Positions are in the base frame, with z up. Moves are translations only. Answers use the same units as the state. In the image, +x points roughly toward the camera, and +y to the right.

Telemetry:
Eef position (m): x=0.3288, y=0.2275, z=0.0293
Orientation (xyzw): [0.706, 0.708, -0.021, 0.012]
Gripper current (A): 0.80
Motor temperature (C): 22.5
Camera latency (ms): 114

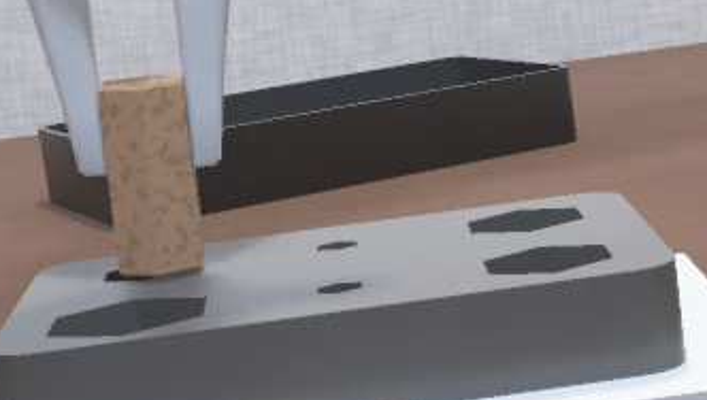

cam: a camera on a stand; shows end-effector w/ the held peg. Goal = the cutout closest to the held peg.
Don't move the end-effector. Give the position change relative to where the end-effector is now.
x=0.0000, y=0.0000, z=0.0000
